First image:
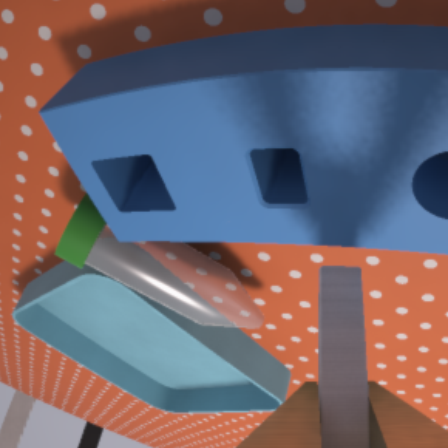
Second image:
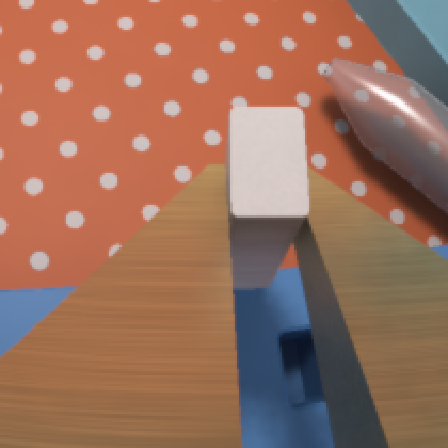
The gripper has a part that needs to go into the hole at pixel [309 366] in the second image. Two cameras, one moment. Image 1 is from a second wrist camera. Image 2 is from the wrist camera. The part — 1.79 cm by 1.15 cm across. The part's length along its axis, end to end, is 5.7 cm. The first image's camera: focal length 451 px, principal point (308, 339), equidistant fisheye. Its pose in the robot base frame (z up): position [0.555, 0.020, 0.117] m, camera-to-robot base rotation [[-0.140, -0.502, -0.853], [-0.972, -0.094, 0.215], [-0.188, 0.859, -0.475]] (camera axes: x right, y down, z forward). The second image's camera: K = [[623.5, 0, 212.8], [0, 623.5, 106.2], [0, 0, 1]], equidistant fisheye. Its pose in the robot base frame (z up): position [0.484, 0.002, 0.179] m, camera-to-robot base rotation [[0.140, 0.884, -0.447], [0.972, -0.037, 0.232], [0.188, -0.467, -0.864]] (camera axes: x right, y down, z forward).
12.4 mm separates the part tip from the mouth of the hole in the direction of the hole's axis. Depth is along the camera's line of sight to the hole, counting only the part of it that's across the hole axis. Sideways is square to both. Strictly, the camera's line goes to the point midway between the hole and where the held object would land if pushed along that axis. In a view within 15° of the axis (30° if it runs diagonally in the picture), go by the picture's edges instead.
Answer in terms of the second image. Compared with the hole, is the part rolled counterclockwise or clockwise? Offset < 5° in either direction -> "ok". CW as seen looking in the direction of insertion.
Clockwise
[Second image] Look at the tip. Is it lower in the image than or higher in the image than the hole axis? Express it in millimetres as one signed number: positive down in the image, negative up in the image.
-32.4
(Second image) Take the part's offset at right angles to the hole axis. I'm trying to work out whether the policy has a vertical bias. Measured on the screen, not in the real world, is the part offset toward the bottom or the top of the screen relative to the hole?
Top
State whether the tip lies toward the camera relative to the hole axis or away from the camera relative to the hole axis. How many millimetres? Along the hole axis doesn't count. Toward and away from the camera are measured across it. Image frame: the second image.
Toward, 3.5 mm
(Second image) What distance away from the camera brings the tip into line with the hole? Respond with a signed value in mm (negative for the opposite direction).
3.5
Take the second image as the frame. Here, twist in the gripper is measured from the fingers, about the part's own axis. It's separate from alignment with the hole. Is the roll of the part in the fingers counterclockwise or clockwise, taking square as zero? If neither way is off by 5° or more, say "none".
none
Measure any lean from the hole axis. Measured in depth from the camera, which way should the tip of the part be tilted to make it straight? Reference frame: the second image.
Toward the camera
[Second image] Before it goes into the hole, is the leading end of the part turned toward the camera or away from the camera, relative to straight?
away
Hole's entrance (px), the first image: (278, 179)
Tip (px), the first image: (338, 285)
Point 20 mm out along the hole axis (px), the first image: (259, 234)
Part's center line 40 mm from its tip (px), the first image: (341, 417)
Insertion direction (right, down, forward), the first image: [0.19, -0.86, 0.48]
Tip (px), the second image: (245, 251)
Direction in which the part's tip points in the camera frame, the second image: [-0.01, 0.46, 0.89]
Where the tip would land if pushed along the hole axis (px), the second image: (233, 263)
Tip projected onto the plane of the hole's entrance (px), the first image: (344, 253)
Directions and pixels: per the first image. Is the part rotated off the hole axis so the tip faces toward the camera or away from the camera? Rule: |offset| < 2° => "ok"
Away
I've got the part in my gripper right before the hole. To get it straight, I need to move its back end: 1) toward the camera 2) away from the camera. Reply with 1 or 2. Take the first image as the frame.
2
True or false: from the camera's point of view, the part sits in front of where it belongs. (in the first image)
False
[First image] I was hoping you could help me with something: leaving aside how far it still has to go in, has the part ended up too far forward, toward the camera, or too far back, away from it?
back
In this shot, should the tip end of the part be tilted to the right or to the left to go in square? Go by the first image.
It should be tilted to the right.
